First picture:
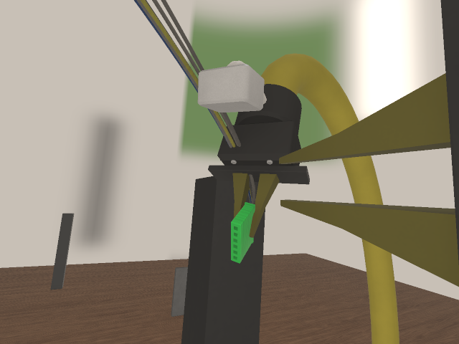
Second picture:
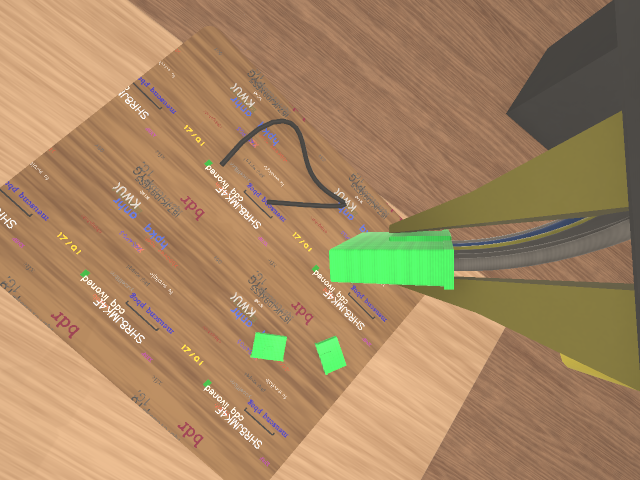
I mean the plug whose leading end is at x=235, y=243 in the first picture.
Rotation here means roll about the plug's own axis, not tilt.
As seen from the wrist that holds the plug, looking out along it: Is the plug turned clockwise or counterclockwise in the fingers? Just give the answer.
counterclockwise
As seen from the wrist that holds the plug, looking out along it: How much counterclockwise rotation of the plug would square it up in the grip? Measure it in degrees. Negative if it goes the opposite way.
-10
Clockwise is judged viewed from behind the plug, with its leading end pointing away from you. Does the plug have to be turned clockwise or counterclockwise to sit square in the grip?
clockwise
